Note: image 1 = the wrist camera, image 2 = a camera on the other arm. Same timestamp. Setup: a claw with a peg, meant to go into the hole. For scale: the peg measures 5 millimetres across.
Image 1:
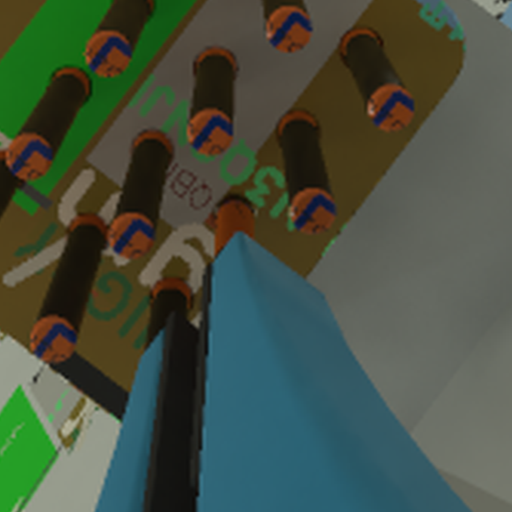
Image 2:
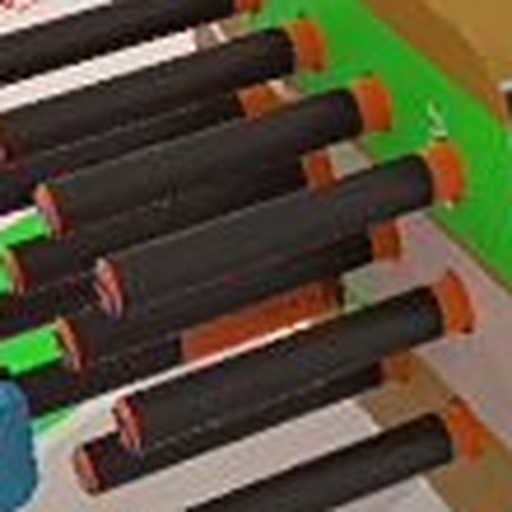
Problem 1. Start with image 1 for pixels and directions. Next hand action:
It's lined up and straight, so slide it straight in.
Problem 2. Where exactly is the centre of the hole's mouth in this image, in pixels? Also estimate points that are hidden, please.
[234, 215]
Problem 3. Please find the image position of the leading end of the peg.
[234, 217]
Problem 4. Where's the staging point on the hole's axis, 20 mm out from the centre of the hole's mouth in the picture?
[234, 271]
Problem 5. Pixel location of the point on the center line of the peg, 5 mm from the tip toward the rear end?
[234, 230]
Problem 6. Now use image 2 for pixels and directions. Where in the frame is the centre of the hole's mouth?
[331, 284]
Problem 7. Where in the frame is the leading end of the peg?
[322, 287]
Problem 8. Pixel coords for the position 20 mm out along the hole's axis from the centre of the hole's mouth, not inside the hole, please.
[150, 350]
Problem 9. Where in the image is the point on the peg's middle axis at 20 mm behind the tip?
[141, 354]
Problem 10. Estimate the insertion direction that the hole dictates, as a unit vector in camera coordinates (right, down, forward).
[0.86, -0.25, 0.44]
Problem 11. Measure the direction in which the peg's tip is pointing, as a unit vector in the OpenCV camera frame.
[0.86, -0.26, 0.44]
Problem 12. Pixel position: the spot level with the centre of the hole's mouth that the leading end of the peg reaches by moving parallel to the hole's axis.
[331, 284]
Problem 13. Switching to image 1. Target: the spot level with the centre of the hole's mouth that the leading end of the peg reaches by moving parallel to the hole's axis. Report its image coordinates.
[234, 215]
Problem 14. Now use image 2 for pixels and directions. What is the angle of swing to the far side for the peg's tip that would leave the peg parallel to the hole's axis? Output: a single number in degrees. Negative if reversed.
0
